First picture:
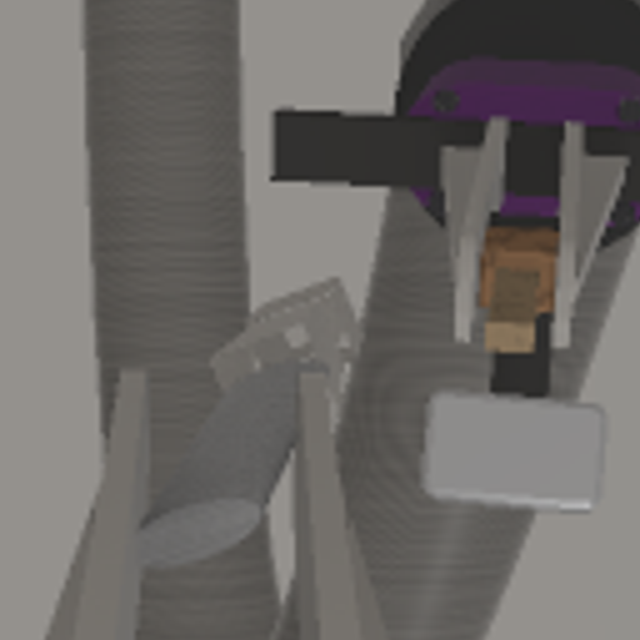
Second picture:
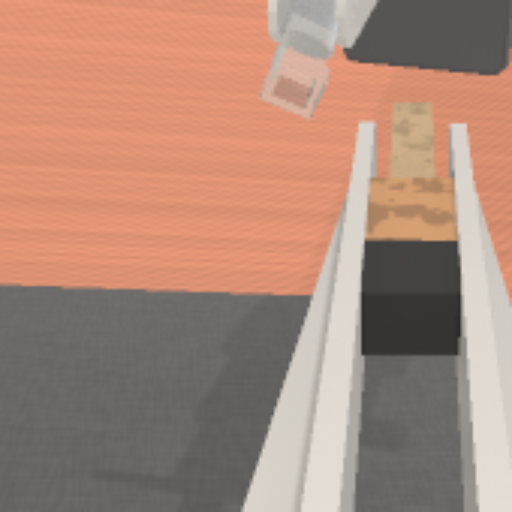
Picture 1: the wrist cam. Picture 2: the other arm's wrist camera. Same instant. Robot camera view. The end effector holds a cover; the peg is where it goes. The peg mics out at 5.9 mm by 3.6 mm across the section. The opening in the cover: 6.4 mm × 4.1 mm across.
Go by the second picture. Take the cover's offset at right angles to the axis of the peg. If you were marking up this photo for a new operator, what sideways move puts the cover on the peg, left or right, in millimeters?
Right, 20.0 mm
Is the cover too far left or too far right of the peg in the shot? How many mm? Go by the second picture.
Left, 20.0 mm
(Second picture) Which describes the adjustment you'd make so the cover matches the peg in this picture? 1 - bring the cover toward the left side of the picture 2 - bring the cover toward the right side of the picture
2
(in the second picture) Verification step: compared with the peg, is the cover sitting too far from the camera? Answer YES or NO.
YES
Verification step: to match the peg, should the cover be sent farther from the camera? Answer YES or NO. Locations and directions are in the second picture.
NO
